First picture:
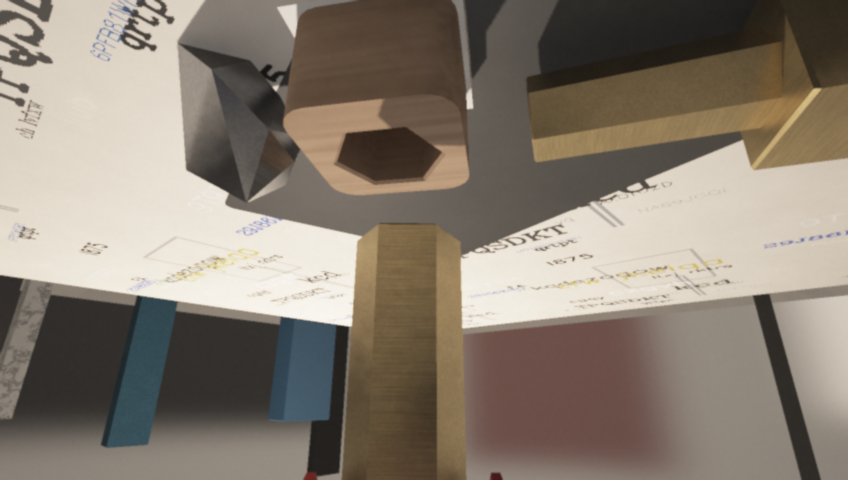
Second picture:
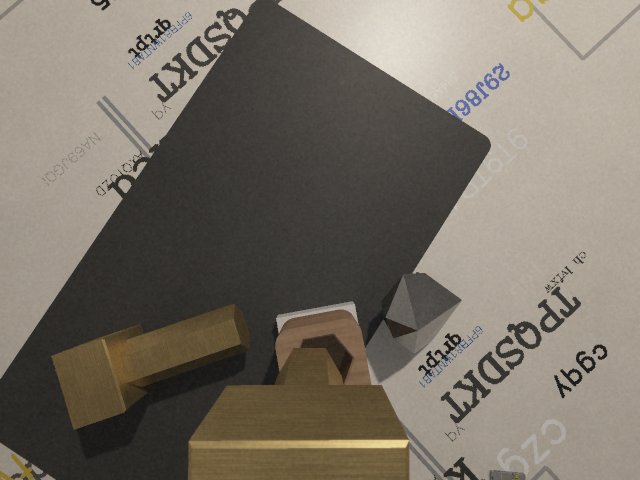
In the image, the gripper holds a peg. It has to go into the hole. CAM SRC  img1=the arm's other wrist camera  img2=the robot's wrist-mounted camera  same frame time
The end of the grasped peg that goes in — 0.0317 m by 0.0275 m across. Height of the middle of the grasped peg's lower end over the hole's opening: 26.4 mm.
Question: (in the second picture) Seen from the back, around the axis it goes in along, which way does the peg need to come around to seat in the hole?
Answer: Counterclockwise
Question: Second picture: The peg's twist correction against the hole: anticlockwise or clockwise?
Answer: The twist correction is anticlockwise.
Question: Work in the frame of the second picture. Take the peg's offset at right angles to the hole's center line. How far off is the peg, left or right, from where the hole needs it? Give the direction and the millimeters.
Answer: 7.0 mm left
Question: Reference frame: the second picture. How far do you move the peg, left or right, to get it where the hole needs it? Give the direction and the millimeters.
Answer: 7.0 mm right
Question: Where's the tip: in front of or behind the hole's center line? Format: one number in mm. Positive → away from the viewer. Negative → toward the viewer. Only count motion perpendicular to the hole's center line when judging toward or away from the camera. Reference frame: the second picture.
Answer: -2.7
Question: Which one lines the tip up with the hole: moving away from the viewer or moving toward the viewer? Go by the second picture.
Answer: away
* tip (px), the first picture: (408, 239)
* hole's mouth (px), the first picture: (388, 159)
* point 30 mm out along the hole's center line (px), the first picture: (384, 247)
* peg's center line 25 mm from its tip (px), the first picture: (407, 321)
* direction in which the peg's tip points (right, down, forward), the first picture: [0.01, -0.94, 0.33]
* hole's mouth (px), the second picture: (322, 364)
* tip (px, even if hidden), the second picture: (309, 375)
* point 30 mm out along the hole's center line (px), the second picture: (323, 383)
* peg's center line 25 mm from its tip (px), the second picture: (308, 395)
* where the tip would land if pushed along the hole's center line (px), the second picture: (310, 359)
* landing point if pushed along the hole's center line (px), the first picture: (410, 164)
